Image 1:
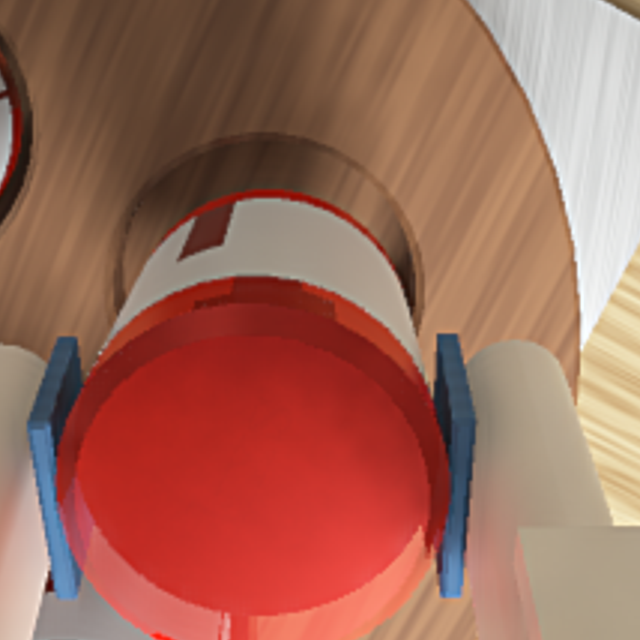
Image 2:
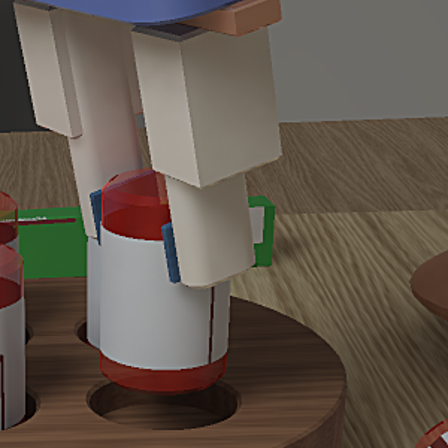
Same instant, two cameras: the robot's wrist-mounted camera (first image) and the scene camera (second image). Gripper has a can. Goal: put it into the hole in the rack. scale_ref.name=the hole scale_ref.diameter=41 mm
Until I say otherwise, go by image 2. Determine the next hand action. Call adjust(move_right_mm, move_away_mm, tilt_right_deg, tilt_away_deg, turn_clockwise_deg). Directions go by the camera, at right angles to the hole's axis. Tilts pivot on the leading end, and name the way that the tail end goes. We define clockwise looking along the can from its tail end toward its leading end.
adjust(0.4, 1.6, 0, 0, 0)
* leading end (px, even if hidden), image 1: (269, 320)
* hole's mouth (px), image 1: (263, 293)
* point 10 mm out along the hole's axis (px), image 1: (260, 314)
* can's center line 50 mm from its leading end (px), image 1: (253, 483)
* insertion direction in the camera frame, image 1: [-0.03, -0.38, 0.93]
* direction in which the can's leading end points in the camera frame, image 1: [-0.03, -0.38, 0.92]
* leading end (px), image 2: (162, 373)
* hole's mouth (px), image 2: (163, 398)
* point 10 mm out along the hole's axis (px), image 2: (164, 365)
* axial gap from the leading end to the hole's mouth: 8 mm
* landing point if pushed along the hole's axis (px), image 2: (161, 400)
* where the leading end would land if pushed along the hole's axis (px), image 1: (271, 302)
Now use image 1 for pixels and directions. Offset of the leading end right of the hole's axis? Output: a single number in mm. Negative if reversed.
1
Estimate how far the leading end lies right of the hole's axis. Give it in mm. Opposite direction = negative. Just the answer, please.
1
